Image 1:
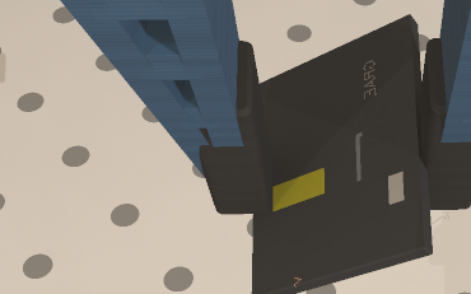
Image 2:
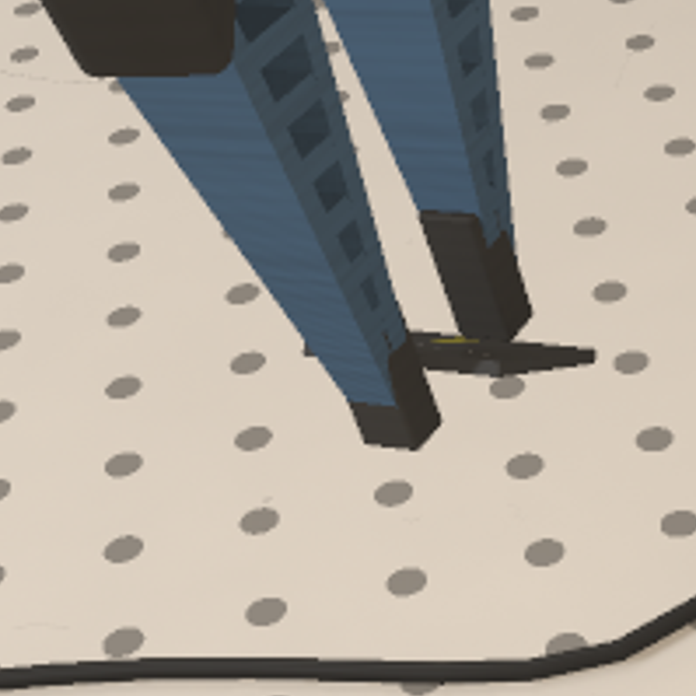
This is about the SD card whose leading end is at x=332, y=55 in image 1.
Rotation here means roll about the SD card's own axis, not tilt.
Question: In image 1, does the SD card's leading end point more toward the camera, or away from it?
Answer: away
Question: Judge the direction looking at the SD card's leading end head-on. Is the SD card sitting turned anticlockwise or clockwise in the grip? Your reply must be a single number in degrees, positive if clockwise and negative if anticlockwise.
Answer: 32
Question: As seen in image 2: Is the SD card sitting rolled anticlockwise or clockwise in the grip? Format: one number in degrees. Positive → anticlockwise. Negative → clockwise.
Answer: -32
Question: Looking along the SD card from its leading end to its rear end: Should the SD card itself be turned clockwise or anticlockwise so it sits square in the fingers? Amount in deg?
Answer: 32 degrees anticlockwise
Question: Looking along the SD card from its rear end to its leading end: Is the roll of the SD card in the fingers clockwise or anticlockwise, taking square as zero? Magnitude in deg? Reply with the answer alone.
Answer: 32 degrees anticlockwise
